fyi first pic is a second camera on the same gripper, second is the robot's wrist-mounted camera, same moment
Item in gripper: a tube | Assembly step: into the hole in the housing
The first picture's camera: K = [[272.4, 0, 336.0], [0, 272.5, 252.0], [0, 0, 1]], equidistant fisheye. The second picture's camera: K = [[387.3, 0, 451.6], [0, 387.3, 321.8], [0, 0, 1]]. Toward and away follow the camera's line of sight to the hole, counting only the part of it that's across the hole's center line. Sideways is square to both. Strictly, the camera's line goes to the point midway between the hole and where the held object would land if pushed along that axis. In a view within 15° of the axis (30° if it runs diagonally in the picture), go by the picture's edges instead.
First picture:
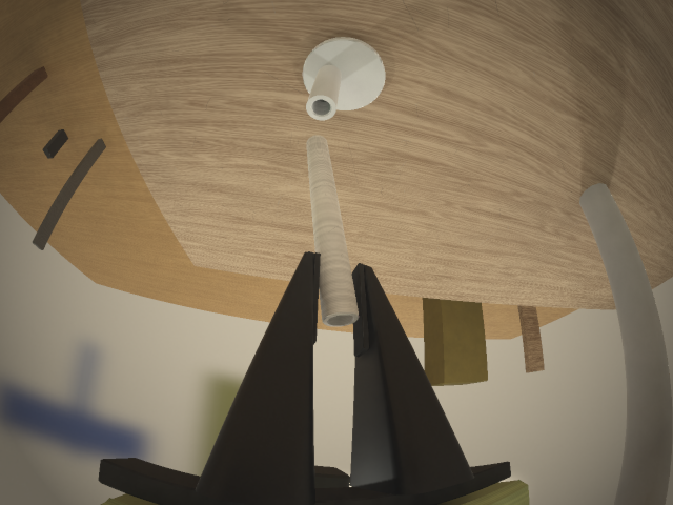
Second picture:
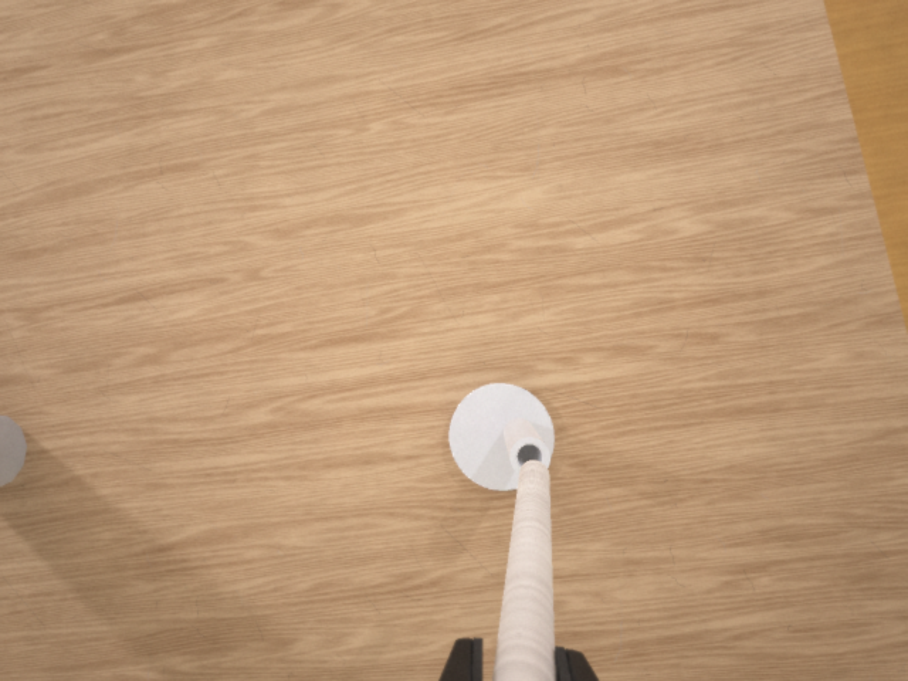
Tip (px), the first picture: [316, 143]
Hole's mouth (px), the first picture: [321, 108]
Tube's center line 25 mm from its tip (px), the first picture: [320, 167]
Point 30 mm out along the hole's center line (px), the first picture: [315, 131]
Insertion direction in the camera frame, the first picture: [0.08, -0.86, 0.50]
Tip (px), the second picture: [534, 474]
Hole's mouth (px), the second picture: [530, 457]
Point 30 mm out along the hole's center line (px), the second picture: [538, 475]
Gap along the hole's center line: 38.0 mm
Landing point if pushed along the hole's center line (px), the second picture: [524, 451]
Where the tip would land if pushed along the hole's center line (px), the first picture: [323, 112]

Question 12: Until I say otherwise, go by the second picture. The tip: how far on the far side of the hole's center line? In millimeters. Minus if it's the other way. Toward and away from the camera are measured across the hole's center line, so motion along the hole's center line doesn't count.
-3.7

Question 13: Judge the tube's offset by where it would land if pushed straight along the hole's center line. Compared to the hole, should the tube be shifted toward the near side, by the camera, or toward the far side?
Toward the far side, 3.7 mm.

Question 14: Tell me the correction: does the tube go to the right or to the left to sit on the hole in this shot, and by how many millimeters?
To the right, 1.4 millimeters

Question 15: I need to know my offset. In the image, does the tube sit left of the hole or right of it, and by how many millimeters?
Left of it, 1.4 mm

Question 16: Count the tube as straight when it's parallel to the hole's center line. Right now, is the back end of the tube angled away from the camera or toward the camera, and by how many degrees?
Away from the camera, 5 degrees

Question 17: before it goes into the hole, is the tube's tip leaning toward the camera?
yes

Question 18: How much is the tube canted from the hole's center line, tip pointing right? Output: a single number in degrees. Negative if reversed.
+12

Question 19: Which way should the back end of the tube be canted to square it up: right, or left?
It should be canted right.

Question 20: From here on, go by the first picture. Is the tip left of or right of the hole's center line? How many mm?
2.6 mm right

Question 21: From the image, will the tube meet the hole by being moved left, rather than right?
Yes

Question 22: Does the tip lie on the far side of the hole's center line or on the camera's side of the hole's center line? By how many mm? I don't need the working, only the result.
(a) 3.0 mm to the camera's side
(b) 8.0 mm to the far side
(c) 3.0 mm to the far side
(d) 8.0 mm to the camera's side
c
